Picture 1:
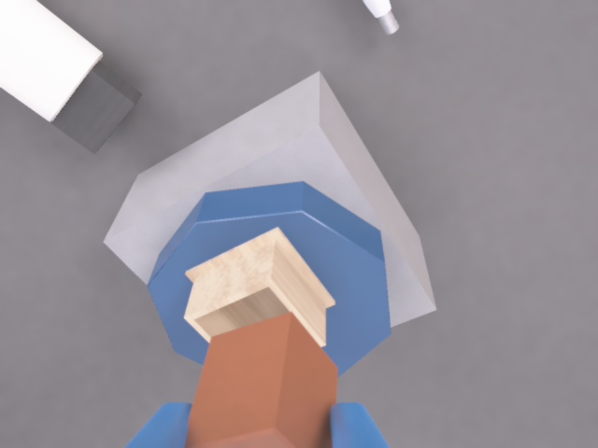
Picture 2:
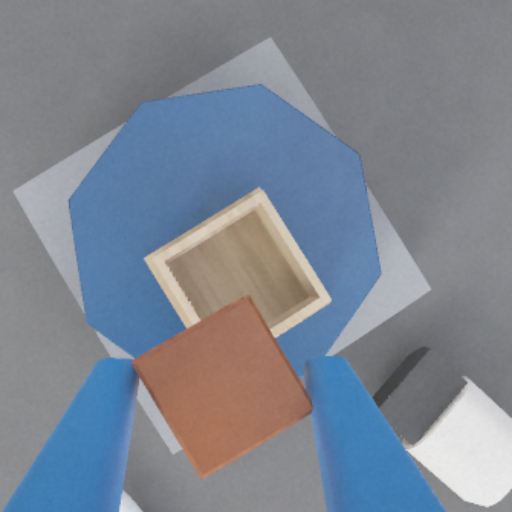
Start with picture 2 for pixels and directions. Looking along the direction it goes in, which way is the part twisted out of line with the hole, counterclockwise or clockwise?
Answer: It's twisted 2° clockwise out of line.
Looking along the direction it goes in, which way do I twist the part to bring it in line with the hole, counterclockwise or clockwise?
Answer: Twist it 2° counterclockwise.
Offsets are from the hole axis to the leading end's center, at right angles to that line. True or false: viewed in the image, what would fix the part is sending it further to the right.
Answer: True
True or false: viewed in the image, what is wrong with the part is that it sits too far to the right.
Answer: False
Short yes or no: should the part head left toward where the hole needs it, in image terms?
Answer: No
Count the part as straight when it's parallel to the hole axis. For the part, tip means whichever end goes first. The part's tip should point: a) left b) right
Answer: b
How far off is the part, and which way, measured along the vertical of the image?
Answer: 17 mm toward the bottom
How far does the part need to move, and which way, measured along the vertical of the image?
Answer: 17 mm toward the top
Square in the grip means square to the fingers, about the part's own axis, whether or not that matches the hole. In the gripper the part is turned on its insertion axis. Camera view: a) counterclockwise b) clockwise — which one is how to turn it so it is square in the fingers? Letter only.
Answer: b
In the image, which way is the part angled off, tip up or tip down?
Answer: Tip down
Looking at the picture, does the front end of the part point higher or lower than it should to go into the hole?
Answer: lower
